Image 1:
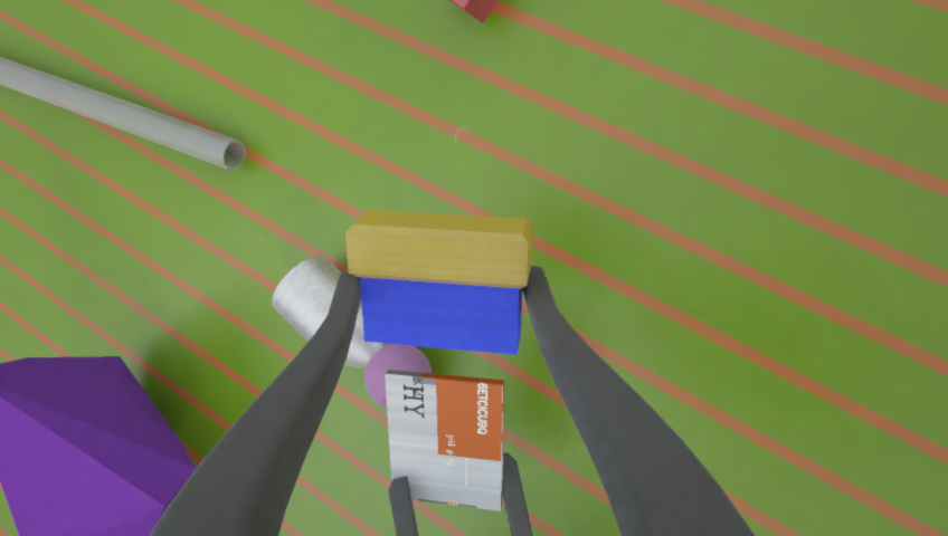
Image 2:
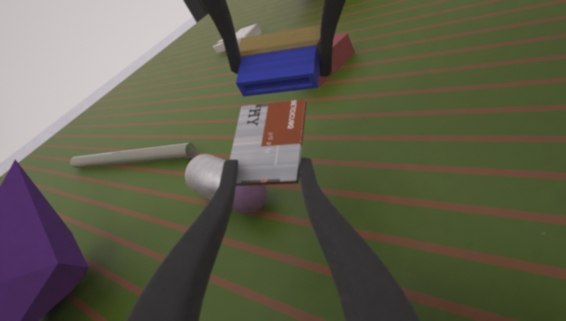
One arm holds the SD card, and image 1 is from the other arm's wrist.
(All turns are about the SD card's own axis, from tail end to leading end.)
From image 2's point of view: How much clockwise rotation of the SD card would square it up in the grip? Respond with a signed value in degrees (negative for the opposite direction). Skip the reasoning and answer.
18

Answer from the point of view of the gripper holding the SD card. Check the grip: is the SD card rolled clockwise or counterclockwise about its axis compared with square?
Counterclockwise

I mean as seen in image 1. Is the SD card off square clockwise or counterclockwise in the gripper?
Clockwise

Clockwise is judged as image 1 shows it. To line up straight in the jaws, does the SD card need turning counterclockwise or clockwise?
Counterclockwise
